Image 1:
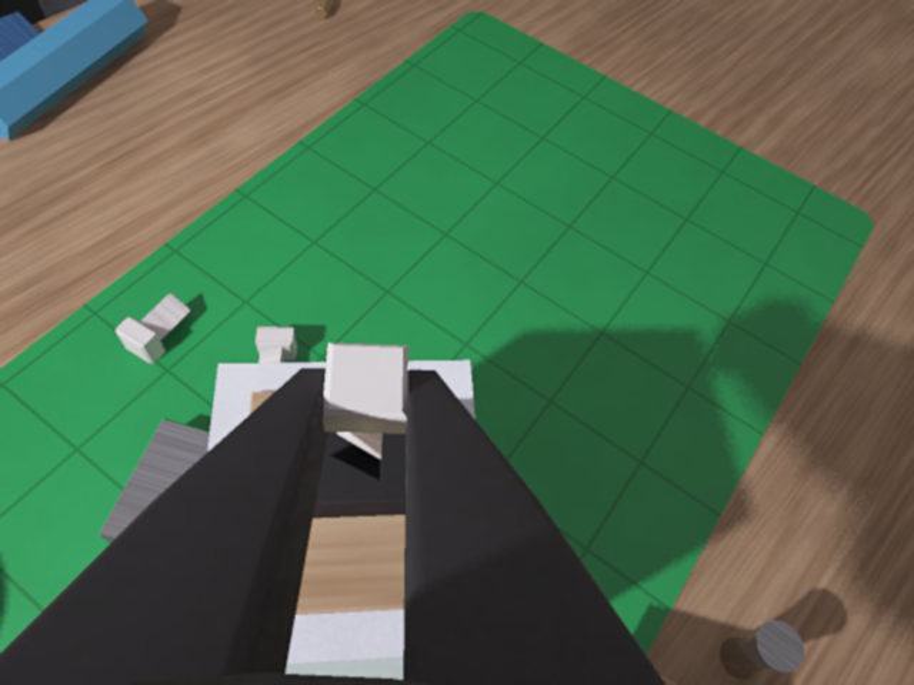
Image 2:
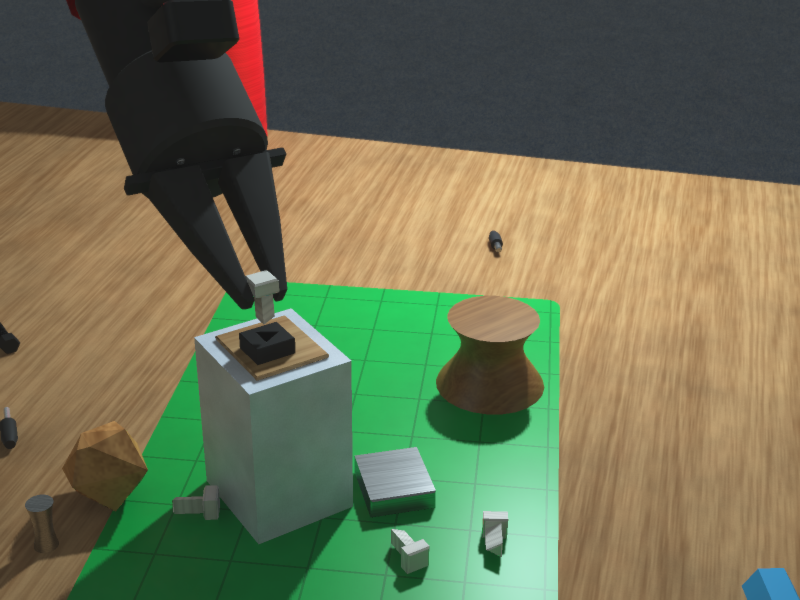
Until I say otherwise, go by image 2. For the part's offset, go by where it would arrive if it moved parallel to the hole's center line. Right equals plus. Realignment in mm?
0.6 mm

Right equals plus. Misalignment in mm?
-0.6 mm

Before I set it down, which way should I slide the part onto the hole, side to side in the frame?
Right

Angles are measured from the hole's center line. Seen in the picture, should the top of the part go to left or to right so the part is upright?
right

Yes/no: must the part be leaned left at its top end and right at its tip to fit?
no

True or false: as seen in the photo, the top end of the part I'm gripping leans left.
True
